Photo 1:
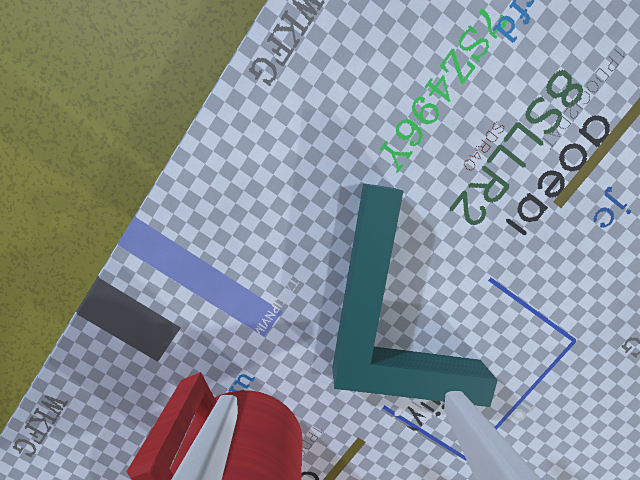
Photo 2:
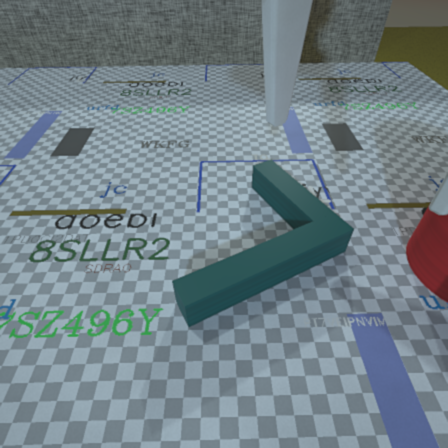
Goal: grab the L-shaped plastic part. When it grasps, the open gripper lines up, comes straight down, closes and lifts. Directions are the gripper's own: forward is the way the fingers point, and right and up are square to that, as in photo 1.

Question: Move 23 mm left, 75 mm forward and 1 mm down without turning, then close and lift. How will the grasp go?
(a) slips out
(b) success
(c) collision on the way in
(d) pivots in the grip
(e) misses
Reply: c

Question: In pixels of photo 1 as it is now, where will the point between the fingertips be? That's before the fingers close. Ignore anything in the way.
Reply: (290, 319)

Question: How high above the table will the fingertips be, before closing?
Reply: 12 mm

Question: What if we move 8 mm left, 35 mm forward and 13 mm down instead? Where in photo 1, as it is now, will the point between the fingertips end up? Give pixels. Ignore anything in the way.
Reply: (317, 380)

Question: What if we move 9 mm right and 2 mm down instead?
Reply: (366, 408)
